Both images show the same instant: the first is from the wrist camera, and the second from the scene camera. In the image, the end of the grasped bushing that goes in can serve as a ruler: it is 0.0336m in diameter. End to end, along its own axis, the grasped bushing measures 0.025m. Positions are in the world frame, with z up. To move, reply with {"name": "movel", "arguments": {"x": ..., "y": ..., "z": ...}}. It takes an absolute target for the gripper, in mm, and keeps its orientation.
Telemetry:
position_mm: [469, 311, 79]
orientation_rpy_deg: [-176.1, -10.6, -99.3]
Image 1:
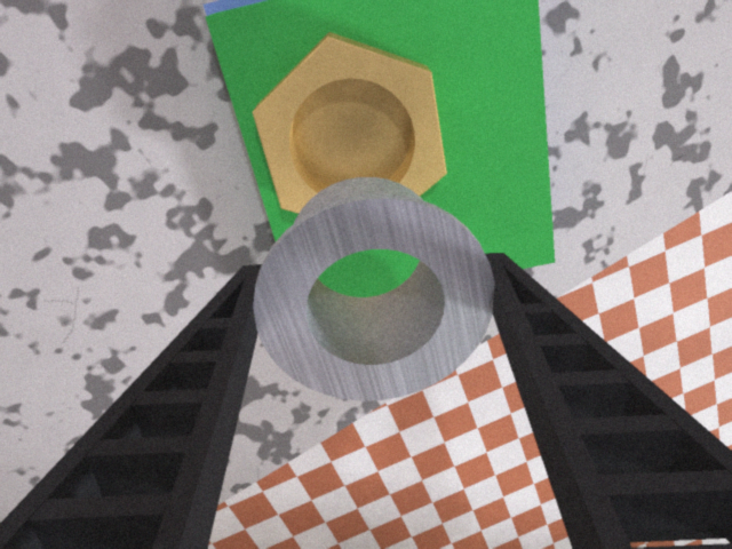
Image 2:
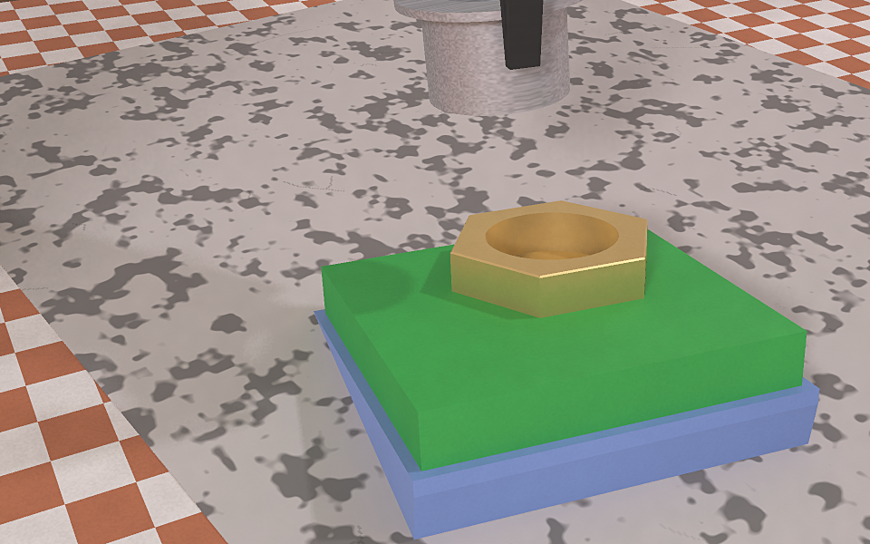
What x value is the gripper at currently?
469
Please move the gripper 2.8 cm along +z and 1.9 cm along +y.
{"name": "movel", "arguments": {"x": 469, "y": 330, "z": 107}}
